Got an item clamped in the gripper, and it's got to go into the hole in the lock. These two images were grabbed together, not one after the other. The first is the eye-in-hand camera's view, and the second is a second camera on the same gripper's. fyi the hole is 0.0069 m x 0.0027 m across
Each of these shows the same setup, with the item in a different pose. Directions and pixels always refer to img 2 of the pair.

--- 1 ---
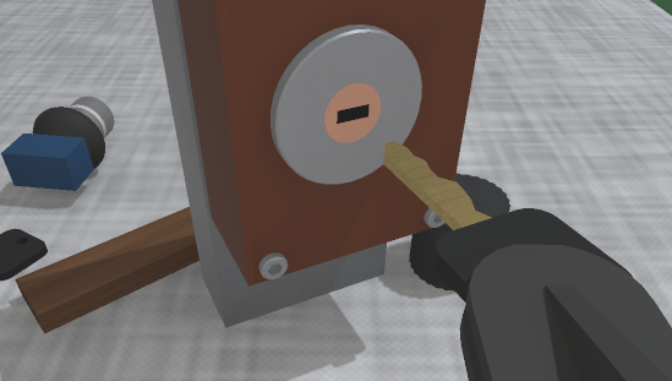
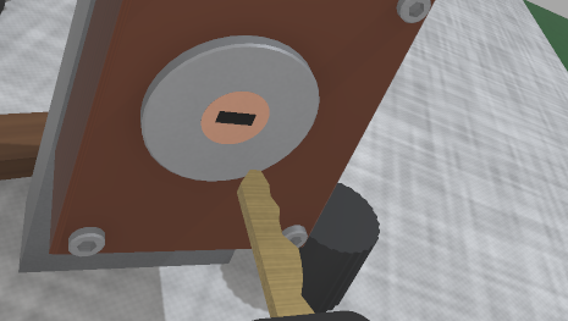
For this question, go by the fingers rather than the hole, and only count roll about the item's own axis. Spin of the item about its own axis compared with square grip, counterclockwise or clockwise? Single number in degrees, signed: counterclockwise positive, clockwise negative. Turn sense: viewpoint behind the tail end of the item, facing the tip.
0

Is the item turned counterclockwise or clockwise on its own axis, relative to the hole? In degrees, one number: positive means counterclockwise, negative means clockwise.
0

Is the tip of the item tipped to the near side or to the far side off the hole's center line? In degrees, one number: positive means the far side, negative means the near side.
0

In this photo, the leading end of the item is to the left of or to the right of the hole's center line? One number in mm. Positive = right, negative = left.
0.0

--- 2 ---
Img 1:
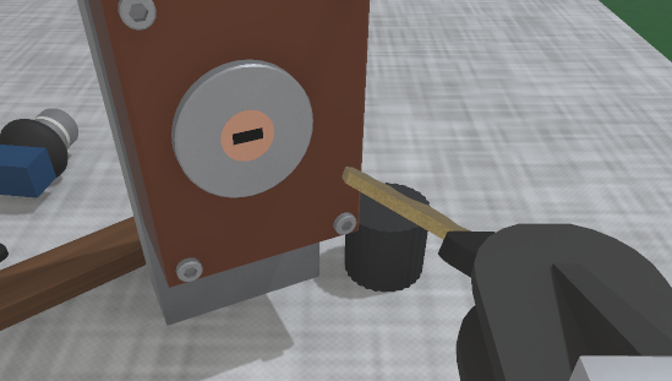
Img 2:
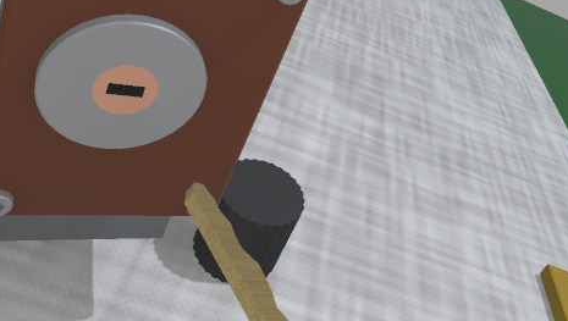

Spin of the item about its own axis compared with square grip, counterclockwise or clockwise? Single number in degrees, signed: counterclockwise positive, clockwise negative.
-27

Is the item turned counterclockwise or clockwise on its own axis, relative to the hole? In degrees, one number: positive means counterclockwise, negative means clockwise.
-27

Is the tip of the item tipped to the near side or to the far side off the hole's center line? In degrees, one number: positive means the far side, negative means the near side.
-3

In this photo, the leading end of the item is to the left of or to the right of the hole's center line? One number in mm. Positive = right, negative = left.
8.8

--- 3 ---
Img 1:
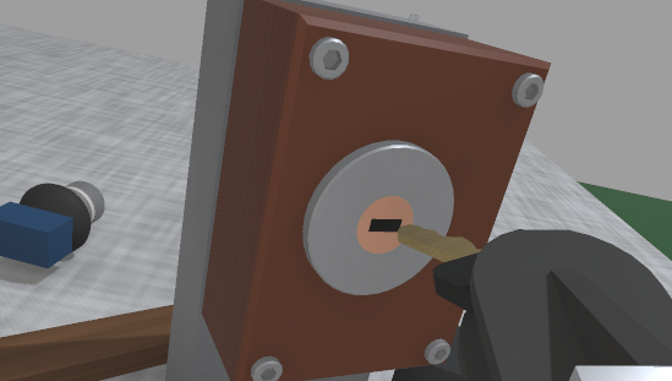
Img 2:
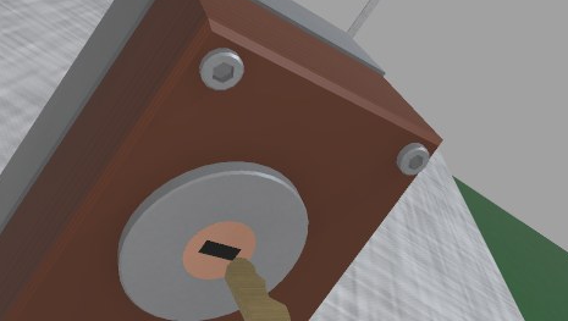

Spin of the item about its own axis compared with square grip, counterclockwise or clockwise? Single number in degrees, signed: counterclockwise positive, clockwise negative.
1

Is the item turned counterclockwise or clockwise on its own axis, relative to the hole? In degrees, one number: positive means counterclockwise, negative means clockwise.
17

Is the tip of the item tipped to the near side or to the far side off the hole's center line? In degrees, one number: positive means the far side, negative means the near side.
16

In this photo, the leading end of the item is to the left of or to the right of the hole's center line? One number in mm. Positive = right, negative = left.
2.3

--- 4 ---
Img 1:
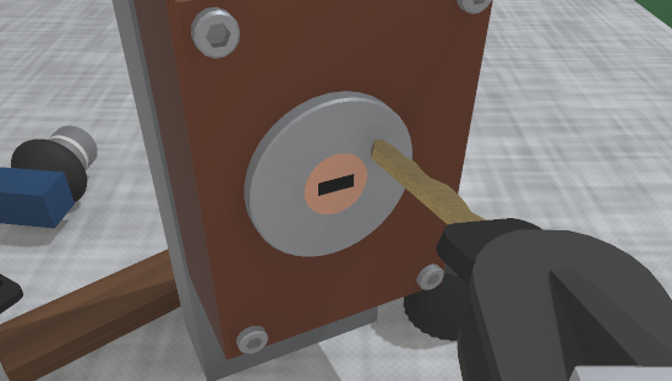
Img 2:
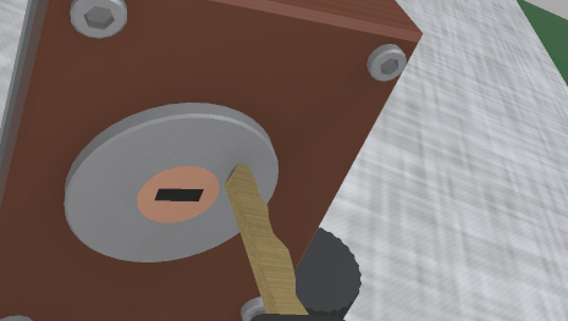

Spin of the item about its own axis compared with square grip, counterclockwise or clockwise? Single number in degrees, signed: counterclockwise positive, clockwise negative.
-17

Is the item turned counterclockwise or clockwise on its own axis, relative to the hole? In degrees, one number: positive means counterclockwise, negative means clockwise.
-17

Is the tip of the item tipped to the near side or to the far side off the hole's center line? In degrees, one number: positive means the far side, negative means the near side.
-4

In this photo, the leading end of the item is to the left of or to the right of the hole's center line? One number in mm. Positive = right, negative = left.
9.4

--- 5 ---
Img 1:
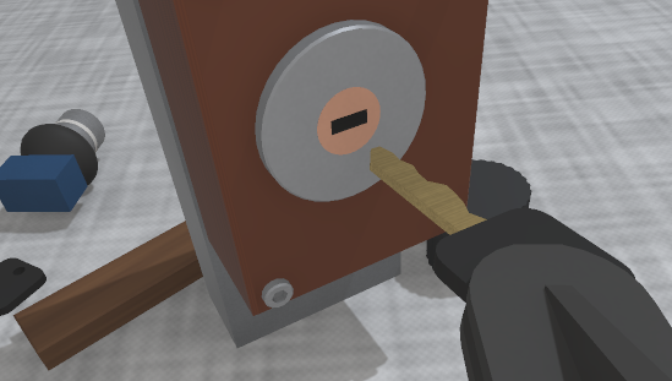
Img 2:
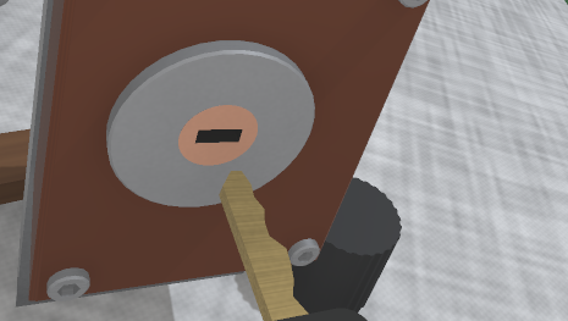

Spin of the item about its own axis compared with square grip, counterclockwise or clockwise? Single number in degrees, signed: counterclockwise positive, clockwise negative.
0

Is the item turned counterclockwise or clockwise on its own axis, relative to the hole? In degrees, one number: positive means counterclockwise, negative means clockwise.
-5

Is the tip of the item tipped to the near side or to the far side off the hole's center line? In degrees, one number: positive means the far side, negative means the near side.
-1

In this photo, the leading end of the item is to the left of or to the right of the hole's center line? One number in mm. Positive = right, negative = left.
0.4

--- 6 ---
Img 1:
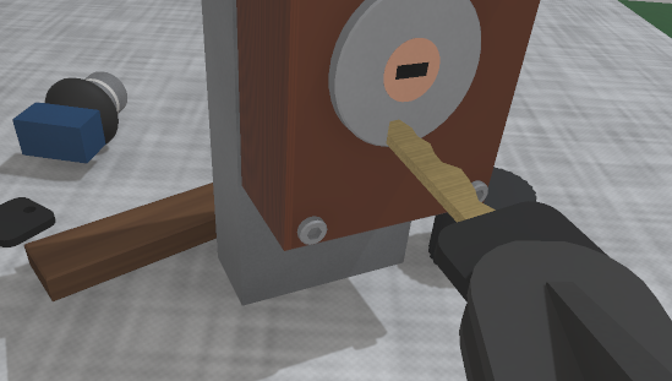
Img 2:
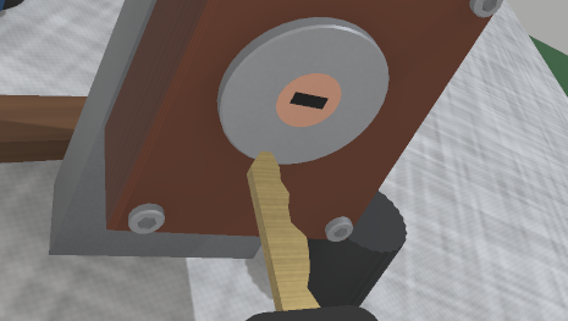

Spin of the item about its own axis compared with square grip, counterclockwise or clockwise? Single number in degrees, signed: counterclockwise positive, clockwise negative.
0

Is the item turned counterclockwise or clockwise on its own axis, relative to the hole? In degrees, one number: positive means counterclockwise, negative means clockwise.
4

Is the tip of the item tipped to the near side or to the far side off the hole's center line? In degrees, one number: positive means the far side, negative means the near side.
-5

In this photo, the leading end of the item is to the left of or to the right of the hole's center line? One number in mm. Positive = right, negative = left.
-10.2
